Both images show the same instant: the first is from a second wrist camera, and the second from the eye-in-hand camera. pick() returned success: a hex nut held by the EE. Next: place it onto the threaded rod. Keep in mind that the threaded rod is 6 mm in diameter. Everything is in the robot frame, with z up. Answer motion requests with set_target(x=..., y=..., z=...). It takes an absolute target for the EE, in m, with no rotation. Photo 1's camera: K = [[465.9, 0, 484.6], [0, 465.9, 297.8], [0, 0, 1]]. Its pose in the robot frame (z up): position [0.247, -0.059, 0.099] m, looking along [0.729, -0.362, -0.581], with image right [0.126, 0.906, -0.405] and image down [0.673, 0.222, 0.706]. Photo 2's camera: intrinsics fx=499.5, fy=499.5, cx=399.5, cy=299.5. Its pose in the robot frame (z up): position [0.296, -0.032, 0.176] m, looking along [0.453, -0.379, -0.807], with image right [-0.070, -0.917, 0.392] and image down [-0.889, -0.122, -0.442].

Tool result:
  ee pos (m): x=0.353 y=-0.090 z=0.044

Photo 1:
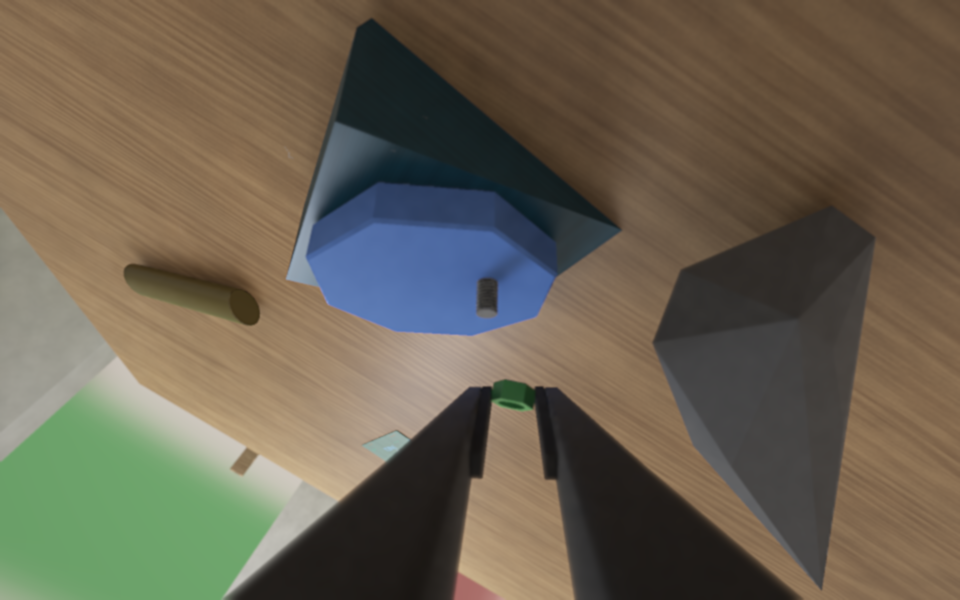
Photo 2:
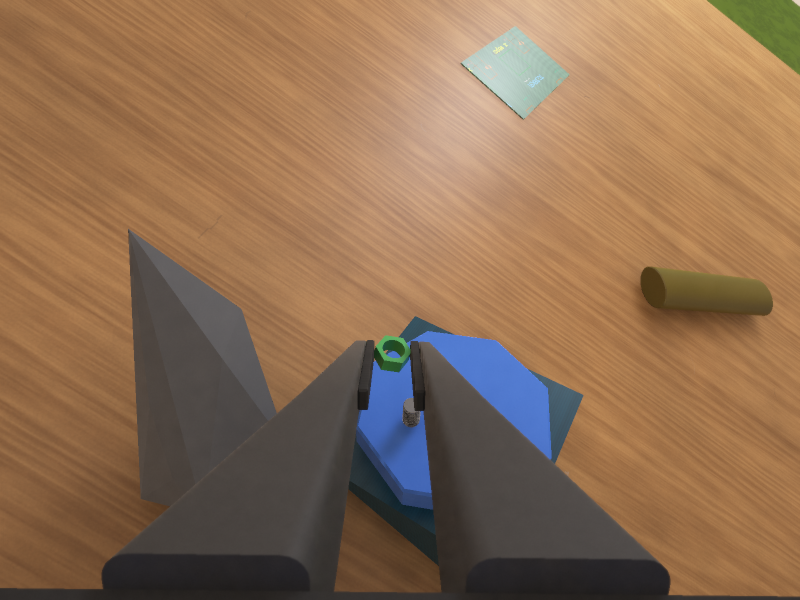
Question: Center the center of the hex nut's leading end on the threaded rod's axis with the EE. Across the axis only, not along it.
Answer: set_target(x=0.347, y=-0.096, z=0.048)

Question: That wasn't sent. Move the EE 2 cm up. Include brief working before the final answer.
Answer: Now at x=0.353 y=-0.090 z=0.044
Move by x=0.000 y=0.000 z=0.020
x: 0.353 + 0.000 = 0.353
y: -0.090 + 0.000 = -0.090
z: 0.044 + 0.020 = 0.064
So: set_target(x=0.353, y=-0.090, z=0.064)
